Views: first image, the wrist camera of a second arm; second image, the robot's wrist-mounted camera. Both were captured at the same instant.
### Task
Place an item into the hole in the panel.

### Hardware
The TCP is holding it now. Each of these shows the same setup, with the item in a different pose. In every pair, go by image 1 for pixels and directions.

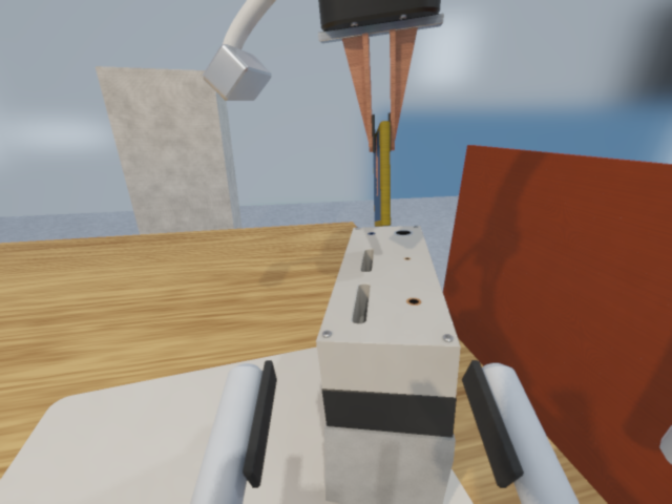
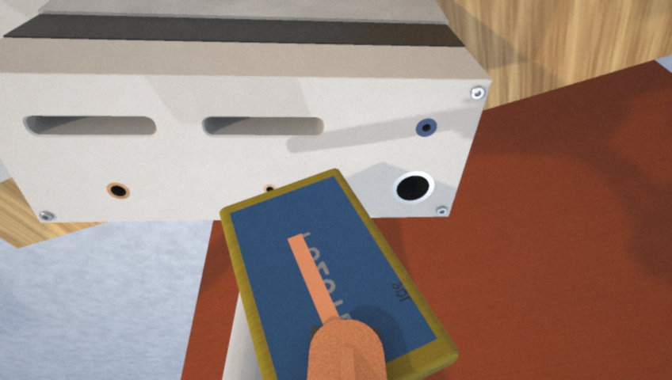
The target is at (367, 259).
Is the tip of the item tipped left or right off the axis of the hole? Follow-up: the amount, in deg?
left, 1 degree
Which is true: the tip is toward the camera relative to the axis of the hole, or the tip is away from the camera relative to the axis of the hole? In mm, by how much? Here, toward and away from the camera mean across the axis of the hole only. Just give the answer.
away, 7.2 mm
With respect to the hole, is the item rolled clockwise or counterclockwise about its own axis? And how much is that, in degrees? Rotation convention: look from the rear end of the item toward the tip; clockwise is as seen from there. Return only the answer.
counterclockwise, 10 degrees
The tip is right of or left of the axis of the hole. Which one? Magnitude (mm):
right, 13.8 mm

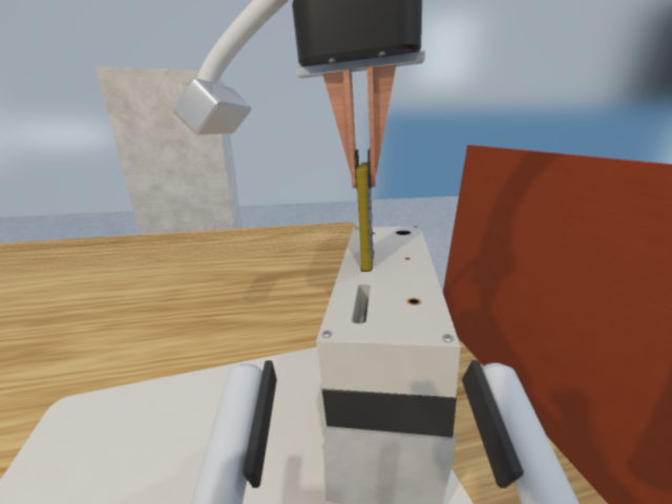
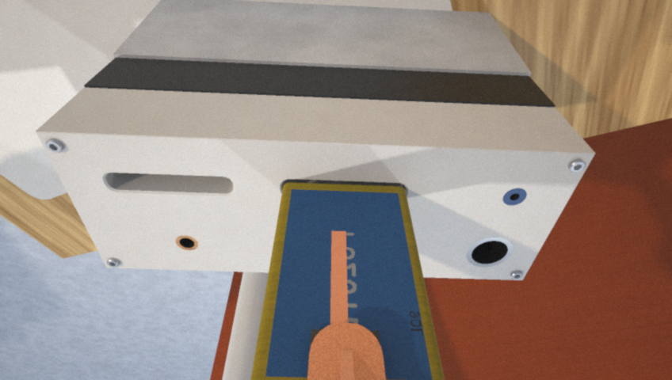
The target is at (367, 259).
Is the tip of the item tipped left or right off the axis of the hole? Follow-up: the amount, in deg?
0 degrees
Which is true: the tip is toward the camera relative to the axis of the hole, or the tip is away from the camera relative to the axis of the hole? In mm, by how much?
0.0 mm
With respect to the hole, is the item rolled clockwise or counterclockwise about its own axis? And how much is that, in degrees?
0 degrees
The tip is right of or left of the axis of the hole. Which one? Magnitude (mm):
0.0 mm

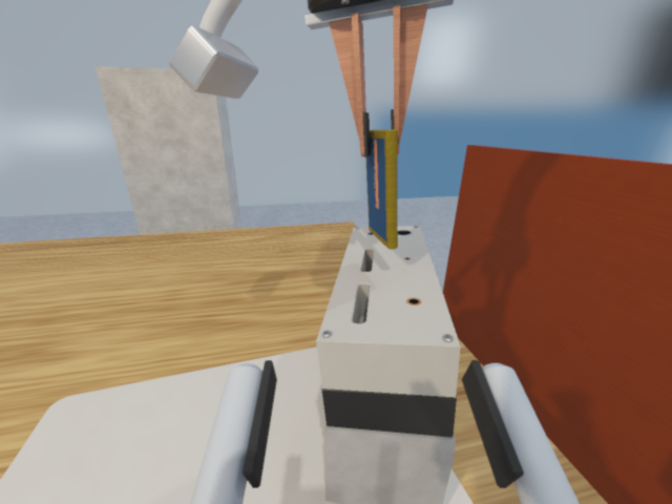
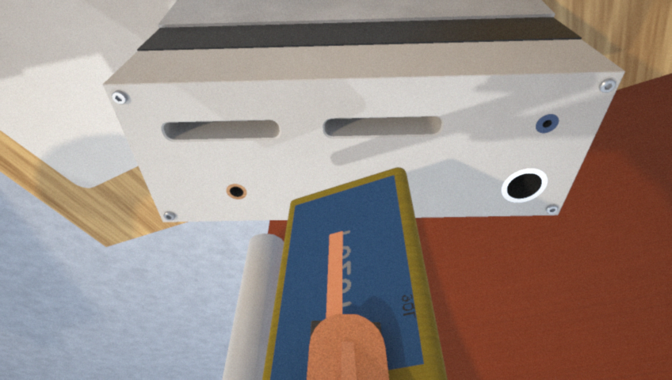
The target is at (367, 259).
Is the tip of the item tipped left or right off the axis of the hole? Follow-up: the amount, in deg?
0 degrees
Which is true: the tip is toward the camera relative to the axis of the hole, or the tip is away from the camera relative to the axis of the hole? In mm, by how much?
toward, 17.4 mm
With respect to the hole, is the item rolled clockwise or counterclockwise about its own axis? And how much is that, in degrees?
counterclockwise, 21 degrees
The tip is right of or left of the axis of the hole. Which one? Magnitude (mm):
right, 13.1 mm
